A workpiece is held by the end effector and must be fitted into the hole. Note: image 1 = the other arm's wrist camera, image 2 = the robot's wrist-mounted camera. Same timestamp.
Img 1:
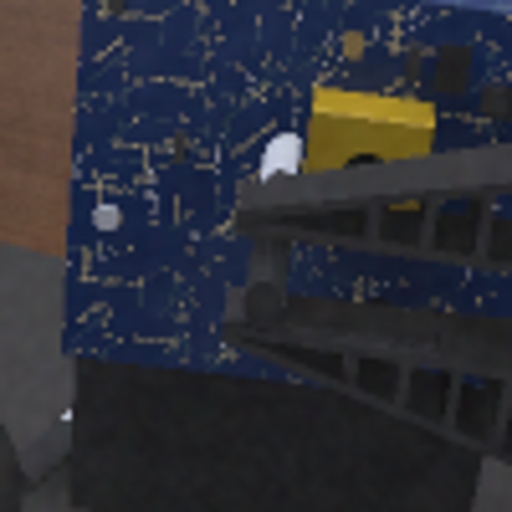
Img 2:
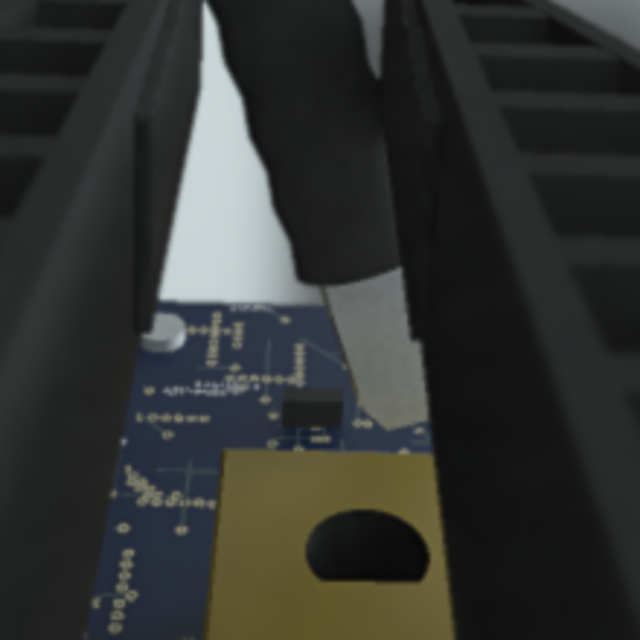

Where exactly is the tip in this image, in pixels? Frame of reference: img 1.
(288, 145)

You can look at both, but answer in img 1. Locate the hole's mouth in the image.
(365, 175)

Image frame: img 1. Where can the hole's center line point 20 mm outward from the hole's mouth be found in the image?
(365, 211)

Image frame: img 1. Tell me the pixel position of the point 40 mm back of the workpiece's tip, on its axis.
(265, 285)

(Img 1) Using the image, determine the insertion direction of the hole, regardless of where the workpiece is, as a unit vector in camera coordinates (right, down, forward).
[0.04, -0.50, 0.87]

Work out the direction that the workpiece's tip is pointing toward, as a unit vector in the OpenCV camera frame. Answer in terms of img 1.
[0.08, -0.74, 0.66]

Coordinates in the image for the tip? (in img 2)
(411, 412)

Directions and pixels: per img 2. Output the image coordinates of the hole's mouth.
(367, 552)

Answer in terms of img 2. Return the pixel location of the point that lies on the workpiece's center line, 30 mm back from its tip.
(310, 97)

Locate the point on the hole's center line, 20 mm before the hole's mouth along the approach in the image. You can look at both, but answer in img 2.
(382, 314)

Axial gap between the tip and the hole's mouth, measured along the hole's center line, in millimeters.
1.0 mm

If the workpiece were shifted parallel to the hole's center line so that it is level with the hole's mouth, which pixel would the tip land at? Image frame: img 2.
(410, 422)

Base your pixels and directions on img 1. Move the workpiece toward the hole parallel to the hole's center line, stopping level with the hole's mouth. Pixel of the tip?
(288, 144)

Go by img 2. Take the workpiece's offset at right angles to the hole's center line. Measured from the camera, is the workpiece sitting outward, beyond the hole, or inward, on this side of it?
Outward

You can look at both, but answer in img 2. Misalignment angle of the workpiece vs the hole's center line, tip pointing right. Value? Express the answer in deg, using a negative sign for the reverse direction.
19

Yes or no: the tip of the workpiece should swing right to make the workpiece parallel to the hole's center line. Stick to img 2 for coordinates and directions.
No

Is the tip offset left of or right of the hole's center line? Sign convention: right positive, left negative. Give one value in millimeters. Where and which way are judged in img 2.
2.7

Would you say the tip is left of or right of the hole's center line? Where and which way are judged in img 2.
Right
